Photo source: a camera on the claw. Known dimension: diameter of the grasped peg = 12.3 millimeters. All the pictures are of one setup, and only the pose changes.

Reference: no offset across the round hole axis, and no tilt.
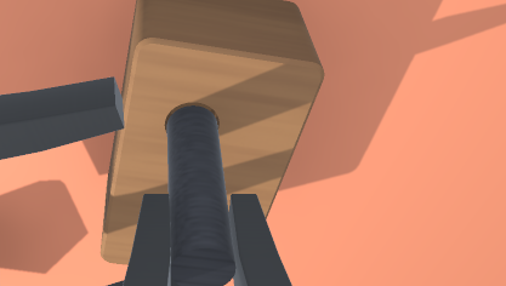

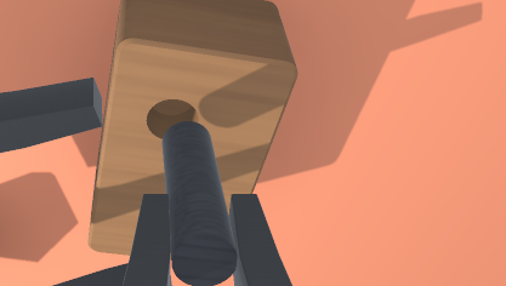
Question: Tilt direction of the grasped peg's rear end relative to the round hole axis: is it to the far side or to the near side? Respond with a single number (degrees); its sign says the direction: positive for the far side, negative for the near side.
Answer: -10
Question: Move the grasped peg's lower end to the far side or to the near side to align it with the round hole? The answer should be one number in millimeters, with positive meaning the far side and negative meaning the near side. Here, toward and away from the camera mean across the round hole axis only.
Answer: -1
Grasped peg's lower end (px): (186, 143)
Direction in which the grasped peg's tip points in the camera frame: [-0.03, -0.51, 0.86]
